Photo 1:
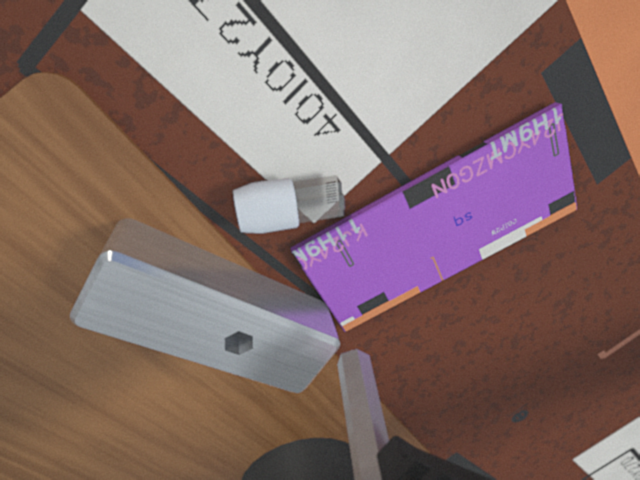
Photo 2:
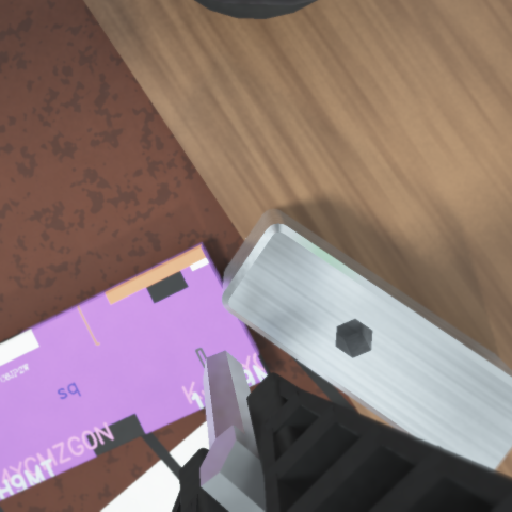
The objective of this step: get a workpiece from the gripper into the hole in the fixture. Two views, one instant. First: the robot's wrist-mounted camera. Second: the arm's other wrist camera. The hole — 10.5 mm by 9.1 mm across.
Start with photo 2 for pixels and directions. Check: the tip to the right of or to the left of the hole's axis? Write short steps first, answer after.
Tip at (222, 370), hole at (353, 338)
Gap along the axis ≈ 15.5 mm
Pushed straight in, it lands at (224, 342)
Its miss has a component of 128.1 px to the left
Scale that way ≈ 3.83 px/mm
Offset = 128.1 / 3.83 = 33.4 mm
Answer: left

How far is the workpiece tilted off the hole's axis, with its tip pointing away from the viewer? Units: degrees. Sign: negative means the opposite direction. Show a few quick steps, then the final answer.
If it were straight, the workpiece would be seen about 27° from end-on
It's seen about 20° from end-on
Its tail end leans 27 - 20 = 7° toward the viewer, so its tip points away from the viewer
Answer: 7

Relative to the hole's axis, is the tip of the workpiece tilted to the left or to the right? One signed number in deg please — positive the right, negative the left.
-7

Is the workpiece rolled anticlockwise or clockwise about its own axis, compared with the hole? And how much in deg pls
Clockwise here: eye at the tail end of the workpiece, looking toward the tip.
5° clockwise

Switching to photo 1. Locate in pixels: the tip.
(352, 358)

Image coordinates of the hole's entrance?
(238, 343)

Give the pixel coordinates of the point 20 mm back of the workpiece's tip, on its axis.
(365, 422)

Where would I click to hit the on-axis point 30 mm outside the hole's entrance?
(241, 424)

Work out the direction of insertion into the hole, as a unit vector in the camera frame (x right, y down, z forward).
[-0.19, -0.48, 0.86]

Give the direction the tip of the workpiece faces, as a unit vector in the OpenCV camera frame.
[-0.09, -0.59, 0.80]

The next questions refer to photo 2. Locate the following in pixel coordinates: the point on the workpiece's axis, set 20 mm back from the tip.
(229, 407)

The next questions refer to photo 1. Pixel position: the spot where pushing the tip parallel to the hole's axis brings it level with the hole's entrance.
(340, 324)

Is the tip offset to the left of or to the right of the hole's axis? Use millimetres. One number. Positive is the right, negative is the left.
33.7

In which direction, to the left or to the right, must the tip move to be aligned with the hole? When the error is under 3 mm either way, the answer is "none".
left

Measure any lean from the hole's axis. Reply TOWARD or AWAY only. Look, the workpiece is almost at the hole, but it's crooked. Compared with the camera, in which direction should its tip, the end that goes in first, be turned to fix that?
AWAY

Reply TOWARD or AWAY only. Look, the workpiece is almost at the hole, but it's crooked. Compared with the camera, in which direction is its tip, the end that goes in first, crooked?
TOWARD
